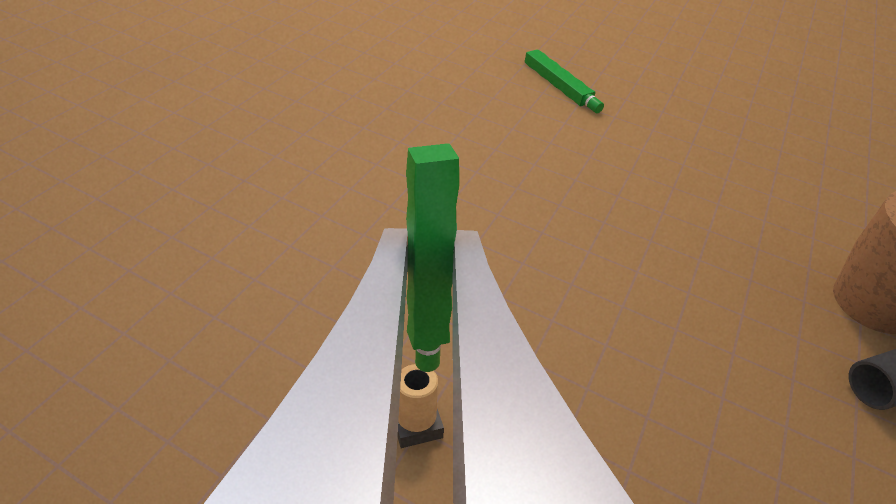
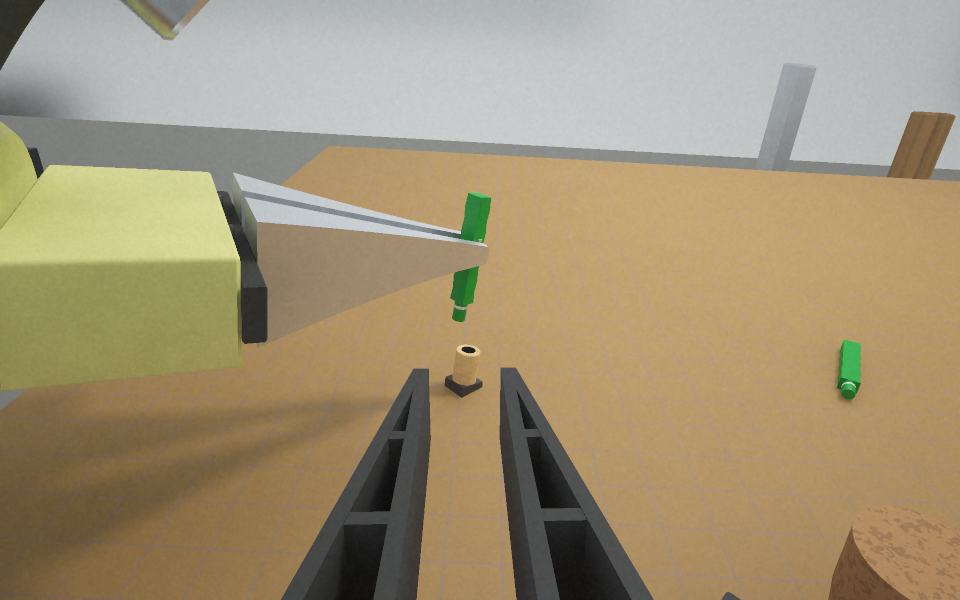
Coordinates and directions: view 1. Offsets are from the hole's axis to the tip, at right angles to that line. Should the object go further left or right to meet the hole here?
left
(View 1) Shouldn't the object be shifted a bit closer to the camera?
No
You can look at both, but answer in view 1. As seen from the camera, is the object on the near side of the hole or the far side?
near
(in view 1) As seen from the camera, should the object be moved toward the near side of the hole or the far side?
far
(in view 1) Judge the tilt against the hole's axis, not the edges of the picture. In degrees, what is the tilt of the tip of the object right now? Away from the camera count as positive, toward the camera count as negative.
-2°
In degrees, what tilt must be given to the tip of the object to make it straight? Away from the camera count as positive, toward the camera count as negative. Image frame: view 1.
+2°
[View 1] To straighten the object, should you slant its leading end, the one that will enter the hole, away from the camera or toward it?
away
